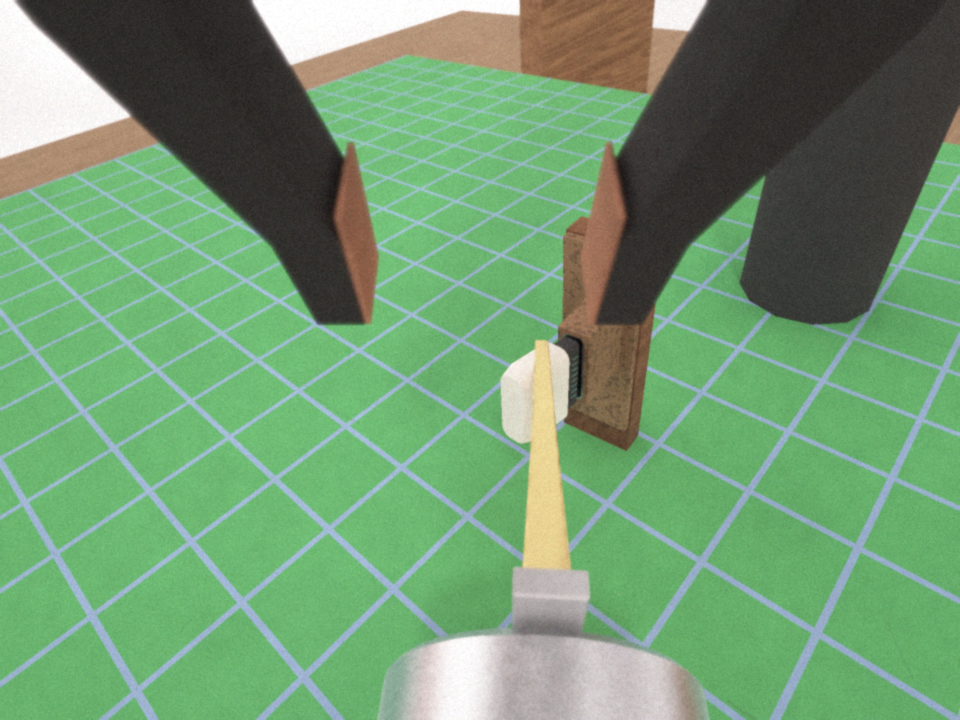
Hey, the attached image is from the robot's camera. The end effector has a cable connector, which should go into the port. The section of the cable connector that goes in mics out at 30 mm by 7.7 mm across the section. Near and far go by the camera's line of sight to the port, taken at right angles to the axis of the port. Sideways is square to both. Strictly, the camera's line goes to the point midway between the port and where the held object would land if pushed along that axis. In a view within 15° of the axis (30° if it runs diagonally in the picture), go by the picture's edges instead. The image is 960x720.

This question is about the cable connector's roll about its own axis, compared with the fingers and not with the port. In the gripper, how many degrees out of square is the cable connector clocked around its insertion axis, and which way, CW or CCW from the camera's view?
8° CCW

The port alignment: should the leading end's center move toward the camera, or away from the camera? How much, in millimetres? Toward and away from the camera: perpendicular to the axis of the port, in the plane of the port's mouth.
0.0 mm

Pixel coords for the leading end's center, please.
[570, 370]

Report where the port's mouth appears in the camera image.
[572, 367]

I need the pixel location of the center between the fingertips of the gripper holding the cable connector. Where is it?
[539, 382]

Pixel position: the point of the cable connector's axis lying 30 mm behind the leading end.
[517, 407]

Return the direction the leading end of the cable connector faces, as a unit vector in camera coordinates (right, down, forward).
[0.72, -0.43, 0.55]

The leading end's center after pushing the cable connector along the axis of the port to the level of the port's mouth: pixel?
[573, 367]
